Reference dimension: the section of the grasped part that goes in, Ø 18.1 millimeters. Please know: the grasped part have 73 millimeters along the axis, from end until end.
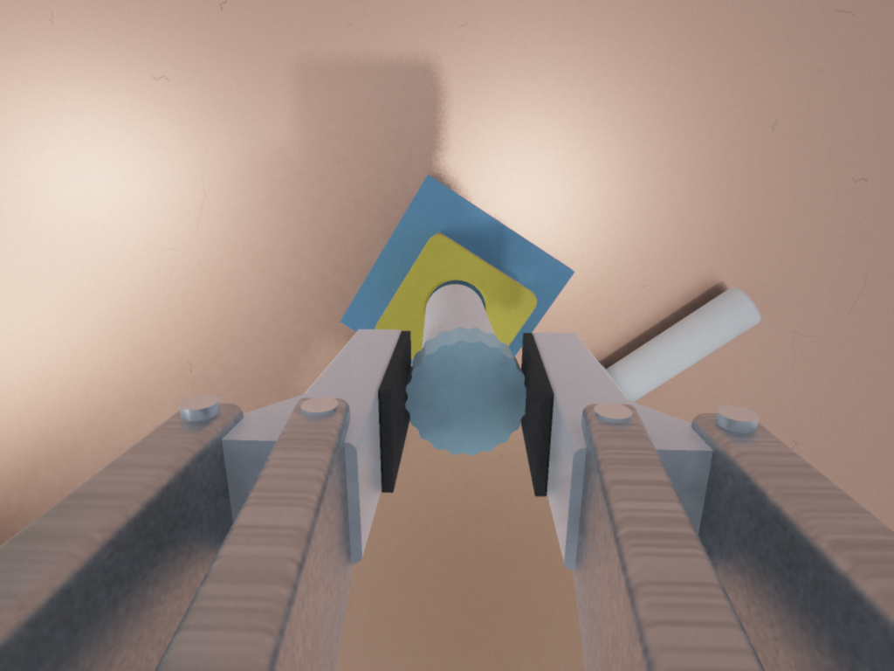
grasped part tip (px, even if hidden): (454, 312)
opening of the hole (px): (456, 309)
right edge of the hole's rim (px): (485, 309)
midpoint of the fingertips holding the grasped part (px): (466, 372)
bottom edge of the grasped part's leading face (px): (454, 337)
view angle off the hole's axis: 14°
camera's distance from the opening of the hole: 20.2 cm
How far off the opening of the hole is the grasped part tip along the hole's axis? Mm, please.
Unclear from nearly end-on: roughly 24 to 45 mm. A side view would help.
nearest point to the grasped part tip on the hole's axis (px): (456, 333)
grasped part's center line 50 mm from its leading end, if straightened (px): (453, 368)
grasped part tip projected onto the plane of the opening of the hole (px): (455, 291)
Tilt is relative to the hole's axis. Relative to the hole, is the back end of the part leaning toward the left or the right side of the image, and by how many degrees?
Toward the right side, 2 degrees
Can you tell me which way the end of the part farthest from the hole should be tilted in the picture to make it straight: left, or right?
Left
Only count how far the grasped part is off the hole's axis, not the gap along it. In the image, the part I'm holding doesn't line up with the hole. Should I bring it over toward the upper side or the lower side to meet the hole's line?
lower
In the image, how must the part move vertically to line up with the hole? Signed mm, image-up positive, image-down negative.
-6.8 mm
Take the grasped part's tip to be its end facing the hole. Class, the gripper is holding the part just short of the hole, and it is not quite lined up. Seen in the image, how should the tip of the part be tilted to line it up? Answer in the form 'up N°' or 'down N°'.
up 2°
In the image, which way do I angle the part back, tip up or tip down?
Tip up
